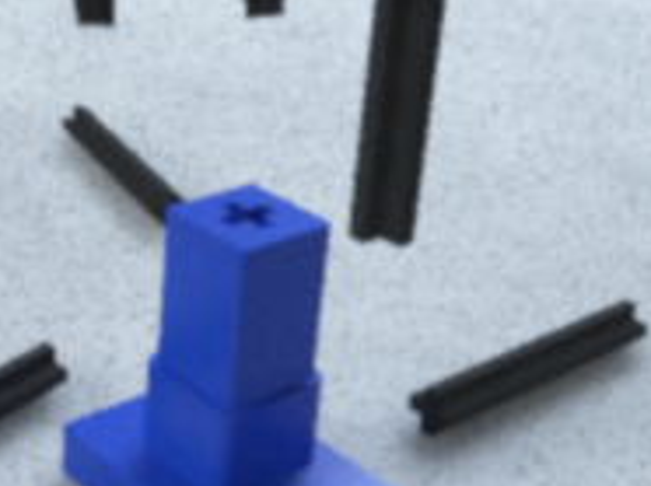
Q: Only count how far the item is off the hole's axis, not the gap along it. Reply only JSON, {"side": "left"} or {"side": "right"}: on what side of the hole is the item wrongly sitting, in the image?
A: {"side": "right"}
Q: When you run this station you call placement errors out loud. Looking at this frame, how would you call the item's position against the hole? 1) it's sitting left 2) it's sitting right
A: 2
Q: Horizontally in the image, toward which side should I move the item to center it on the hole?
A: The left.
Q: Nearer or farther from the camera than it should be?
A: nearer
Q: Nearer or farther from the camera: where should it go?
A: farther
